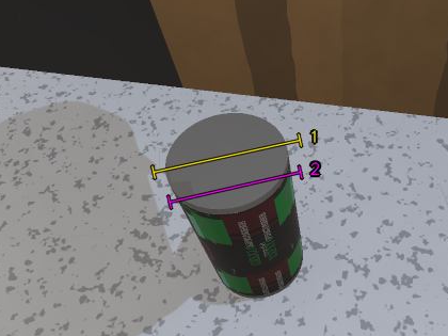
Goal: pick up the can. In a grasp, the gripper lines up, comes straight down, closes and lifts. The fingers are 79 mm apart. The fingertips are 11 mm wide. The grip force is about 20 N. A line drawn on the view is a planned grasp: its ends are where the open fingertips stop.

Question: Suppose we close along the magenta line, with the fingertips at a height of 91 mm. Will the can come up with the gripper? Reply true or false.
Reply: true
